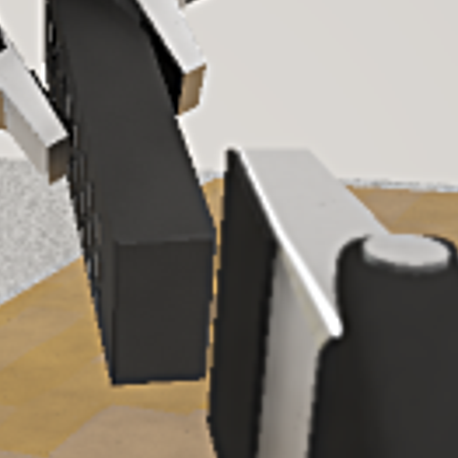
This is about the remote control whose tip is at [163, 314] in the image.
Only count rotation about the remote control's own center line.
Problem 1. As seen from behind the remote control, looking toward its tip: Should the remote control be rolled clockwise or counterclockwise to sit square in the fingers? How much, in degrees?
clockwise, 18°
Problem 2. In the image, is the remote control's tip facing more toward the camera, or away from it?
toward
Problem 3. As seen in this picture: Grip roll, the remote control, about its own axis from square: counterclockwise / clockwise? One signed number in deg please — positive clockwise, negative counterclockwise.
+18
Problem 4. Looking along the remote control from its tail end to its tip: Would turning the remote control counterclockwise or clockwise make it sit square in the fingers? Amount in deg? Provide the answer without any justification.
clockwise, 18°
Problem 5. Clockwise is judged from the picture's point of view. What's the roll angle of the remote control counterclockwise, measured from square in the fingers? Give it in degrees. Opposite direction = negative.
-18
